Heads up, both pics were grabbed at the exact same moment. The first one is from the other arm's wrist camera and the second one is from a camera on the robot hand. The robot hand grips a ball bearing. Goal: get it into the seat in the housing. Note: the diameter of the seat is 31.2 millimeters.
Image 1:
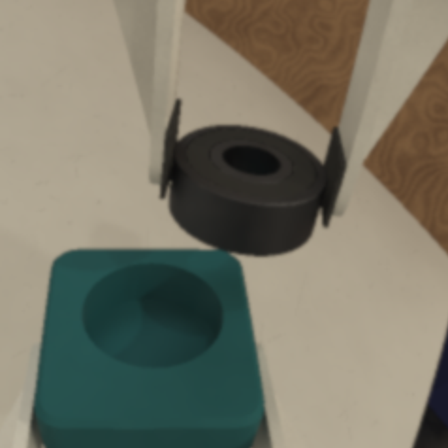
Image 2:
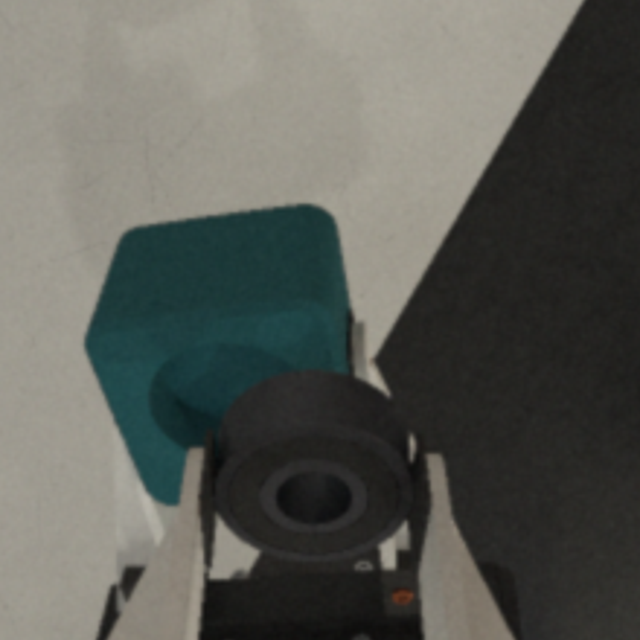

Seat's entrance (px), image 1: (152, 311)
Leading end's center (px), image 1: (242, 209)
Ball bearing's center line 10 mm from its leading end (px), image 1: (250, 168)
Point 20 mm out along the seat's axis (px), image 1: (155, 241)
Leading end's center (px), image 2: (313, 444)
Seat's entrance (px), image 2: (229, 406)
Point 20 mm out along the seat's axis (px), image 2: (218, 486)
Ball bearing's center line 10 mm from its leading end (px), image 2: (313, 489)
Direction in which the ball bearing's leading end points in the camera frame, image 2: [0.02, -0.73, 0.69]
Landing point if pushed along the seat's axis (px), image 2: (318, 358)
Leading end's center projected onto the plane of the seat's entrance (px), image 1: (230, 281)
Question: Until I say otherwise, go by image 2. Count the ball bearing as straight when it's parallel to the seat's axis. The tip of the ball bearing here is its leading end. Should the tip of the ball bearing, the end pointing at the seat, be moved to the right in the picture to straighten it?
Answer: Yes
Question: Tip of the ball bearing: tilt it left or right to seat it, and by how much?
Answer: Right by 2°
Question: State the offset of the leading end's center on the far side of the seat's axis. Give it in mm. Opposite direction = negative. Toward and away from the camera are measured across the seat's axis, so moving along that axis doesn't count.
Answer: -14.0
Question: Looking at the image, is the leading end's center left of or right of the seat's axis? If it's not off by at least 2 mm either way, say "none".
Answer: Right
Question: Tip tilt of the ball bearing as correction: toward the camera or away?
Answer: As correction, the tip should be tilted 3° toward the camera.
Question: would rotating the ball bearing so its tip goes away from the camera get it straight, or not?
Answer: no
